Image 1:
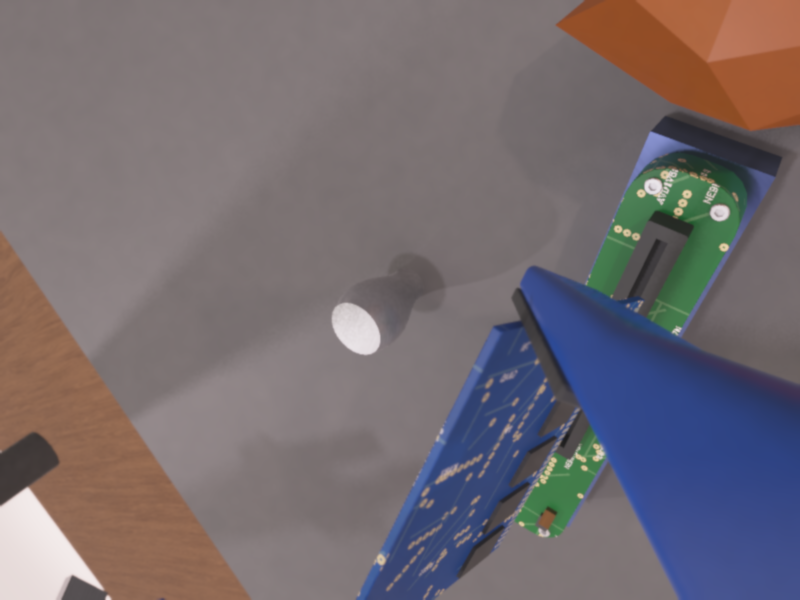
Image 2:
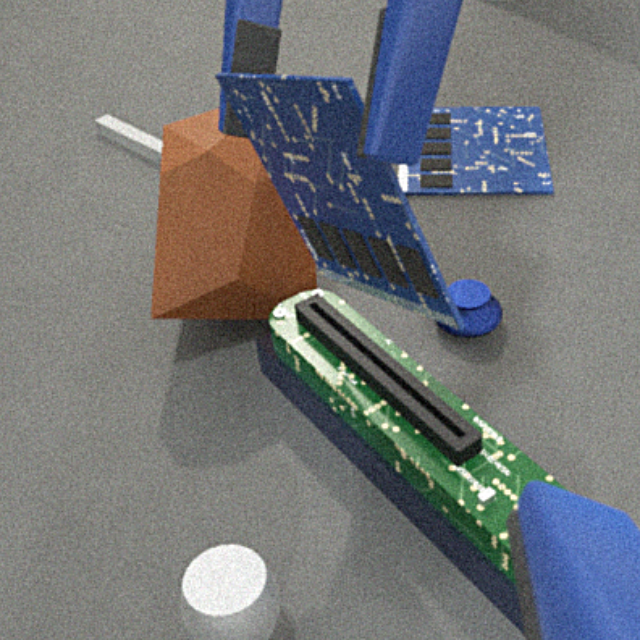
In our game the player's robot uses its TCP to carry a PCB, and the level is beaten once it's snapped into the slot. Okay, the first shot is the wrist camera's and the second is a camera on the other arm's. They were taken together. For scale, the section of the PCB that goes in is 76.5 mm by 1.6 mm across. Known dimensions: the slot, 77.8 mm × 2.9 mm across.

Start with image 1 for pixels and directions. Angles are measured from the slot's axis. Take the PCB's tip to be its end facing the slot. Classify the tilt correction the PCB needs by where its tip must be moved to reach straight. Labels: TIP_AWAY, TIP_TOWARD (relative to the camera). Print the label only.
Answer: TIP_TOWARD

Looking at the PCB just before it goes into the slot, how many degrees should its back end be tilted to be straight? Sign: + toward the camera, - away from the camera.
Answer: -21°

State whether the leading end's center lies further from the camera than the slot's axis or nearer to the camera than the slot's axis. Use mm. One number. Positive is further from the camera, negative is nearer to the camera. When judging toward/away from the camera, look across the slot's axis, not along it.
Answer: 4

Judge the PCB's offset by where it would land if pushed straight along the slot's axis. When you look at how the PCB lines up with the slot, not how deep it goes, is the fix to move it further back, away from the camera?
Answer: No

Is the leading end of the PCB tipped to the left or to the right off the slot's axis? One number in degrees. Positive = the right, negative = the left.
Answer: 12

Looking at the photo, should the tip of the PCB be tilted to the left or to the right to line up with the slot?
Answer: To the left.
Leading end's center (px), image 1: (563, 431)
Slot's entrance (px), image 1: (603, 357)
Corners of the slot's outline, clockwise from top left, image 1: (655, 240), (667, 245), (564, 447), (555, 442)
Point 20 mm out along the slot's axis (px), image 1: (579, 399)
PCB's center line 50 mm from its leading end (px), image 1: (457, 494)
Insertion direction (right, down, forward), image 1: [0.53, -0.46, 0.71]
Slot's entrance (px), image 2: (381, 365)
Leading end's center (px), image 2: (386, 299)
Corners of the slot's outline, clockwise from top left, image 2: (308, 306), (315, 302), (465, 433), (458, 437)
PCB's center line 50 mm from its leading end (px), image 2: (309, 145)
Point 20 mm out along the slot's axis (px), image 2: (378, 316)
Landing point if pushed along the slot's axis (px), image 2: (389, 371)
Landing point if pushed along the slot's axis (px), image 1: (599, 367)
